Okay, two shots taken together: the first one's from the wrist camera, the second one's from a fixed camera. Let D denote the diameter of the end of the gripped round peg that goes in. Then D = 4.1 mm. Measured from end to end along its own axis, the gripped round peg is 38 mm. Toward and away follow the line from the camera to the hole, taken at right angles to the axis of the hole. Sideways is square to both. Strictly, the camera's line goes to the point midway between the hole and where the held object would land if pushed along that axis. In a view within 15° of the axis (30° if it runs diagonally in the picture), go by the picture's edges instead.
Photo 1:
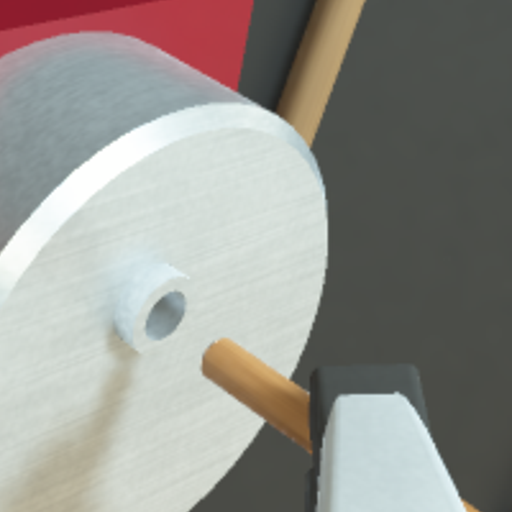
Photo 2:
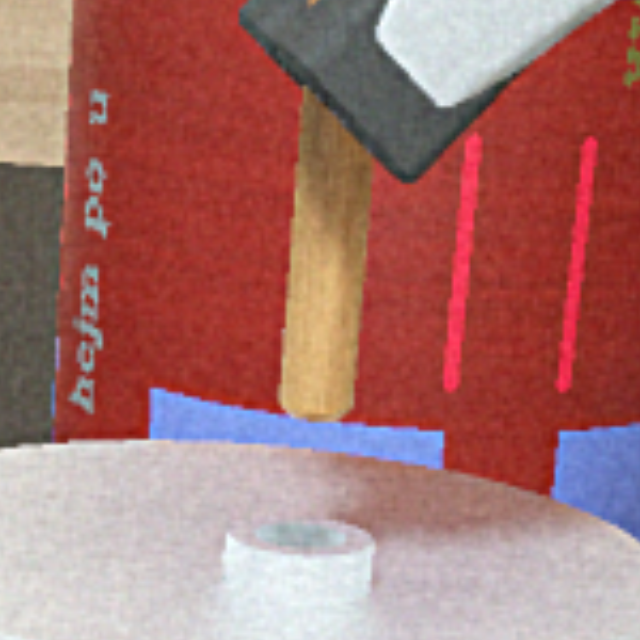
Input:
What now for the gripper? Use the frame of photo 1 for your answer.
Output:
It's lined up and straight, so push it straight in.
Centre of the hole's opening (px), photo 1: x=165, y=316
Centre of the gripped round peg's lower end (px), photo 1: x=212, y=354
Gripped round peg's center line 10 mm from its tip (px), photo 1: x=290, y=409
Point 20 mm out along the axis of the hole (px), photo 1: x=319, y=424
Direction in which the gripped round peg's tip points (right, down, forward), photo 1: [-0.71, -0.35, 0.61]
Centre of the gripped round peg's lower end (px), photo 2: x=315, y=416
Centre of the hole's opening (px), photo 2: x=300, y=535
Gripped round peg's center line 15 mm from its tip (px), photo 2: x=337, y=141
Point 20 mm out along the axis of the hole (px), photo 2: x=328, y=175
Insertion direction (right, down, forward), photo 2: [-0.06, 0.89, 0.44]
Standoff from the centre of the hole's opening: 6.8 mm
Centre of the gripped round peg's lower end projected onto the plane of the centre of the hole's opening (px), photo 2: x=305, y=534
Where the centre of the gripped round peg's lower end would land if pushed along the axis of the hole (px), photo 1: x=163, y=319

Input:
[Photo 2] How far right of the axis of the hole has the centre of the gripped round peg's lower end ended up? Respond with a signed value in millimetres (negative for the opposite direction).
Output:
0.3
